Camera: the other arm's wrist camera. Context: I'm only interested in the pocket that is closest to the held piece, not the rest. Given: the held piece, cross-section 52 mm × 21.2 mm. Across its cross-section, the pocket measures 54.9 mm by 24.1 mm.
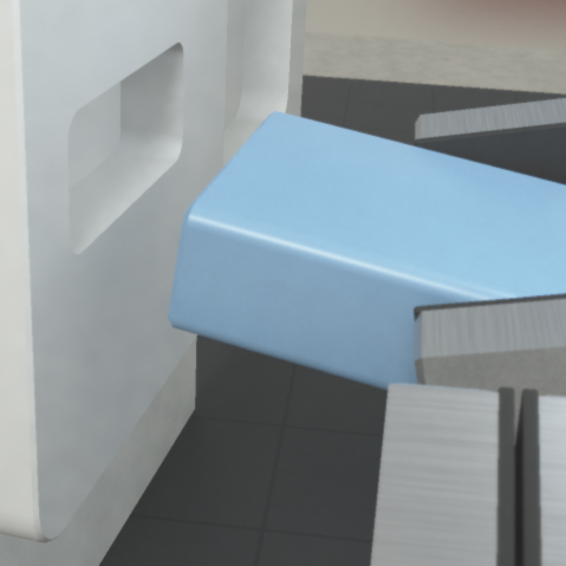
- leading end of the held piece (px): (223, 207)
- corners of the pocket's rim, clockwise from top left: (67, 117), (184, 37), (182, 155), (70, 263)
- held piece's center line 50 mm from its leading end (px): (515, 287)
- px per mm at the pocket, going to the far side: 2.0
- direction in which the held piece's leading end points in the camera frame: [-0.95, -0.26, 0.17]
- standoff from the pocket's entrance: 18.8 mm
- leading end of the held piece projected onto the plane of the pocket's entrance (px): (119, 193)
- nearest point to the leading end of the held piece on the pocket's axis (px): (236, 152)
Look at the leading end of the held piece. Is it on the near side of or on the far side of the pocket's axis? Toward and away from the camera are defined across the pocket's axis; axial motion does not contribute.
near side
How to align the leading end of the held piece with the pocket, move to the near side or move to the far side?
far side
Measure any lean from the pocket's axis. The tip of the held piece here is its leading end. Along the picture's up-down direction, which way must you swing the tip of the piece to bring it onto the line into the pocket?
Downward
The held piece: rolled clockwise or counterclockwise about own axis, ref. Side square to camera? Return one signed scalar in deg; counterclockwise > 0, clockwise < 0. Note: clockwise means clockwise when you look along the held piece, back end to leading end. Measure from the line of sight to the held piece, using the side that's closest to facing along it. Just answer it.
26
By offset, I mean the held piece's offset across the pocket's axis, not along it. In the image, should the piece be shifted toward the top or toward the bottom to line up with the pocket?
Toward the top
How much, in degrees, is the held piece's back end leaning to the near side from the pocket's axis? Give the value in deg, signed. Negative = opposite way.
-3
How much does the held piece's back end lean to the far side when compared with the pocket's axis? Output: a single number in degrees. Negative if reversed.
3
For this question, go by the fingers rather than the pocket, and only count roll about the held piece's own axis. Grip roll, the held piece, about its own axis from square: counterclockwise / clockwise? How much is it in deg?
clockwise, 4°
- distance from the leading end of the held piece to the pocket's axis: 10.2 mm
